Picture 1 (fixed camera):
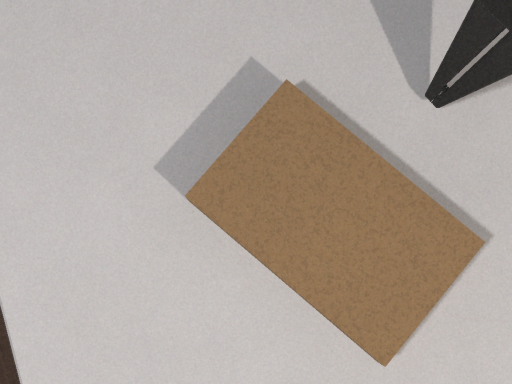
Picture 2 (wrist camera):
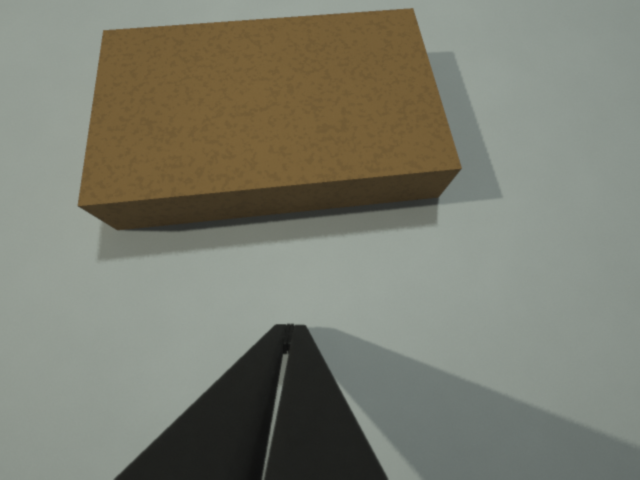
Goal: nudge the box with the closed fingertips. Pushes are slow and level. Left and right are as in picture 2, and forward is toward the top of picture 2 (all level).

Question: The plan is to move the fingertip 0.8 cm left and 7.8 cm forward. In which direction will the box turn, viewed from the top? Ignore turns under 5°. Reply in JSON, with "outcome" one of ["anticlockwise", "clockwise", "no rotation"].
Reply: {"outcome": "no rotation"}

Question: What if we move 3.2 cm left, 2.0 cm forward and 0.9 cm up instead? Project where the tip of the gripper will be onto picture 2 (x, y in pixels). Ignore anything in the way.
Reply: [207, 272]

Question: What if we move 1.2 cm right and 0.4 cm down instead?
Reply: [322, 329]

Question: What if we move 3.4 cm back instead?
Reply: [287, 426]

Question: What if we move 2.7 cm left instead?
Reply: [222, 328]
